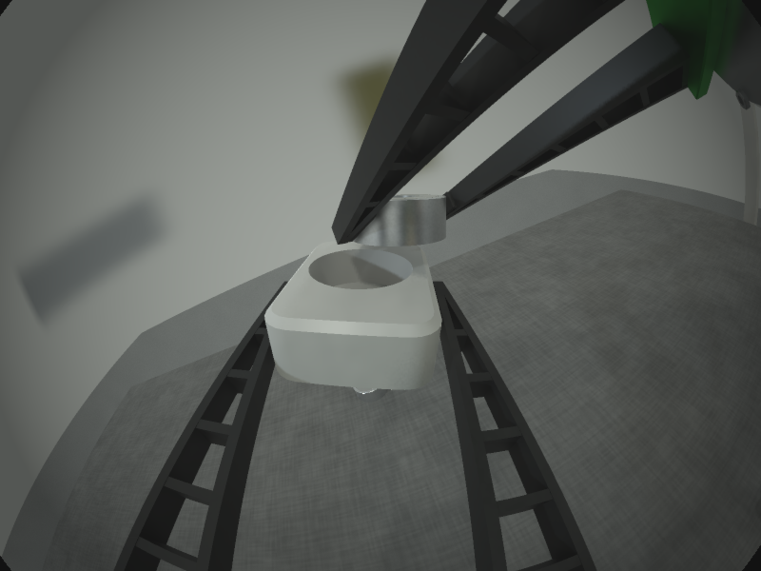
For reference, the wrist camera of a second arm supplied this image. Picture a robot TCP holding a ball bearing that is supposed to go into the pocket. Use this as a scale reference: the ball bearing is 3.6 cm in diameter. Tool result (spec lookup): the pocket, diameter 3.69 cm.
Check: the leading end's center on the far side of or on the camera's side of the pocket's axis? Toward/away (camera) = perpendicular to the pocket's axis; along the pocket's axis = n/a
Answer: far side
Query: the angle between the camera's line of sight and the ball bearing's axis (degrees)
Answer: 79
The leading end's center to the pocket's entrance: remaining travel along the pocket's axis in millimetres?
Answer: 7.9 mm
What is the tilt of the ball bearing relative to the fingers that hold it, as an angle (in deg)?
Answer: 57
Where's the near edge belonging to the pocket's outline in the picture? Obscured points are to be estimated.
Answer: (356, 289)
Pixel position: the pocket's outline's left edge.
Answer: (309, 265)
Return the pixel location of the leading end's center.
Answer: (398, 235)
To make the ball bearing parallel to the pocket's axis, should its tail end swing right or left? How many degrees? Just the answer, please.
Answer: 4° right
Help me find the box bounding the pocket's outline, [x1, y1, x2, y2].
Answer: [308, 249, 412, 289]
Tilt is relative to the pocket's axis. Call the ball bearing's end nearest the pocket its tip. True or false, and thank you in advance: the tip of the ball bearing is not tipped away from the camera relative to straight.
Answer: True
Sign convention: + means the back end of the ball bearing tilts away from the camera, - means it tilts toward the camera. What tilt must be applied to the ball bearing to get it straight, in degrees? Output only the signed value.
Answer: -5
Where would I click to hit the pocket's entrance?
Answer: (360, 265)
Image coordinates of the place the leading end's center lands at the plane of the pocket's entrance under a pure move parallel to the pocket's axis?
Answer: (398, 255)
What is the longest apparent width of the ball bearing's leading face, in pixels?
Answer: 95
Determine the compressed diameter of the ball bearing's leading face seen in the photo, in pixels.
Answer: 18
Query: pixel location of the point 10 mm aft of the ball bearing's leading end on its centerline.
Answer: (397, 209)
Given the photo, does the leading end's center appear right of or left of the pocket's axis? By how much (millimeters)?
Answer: 13.8 mm right
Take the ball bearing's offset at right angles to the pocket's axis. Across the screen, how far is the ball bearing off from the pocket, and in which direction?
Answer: 13.8 mm to the right
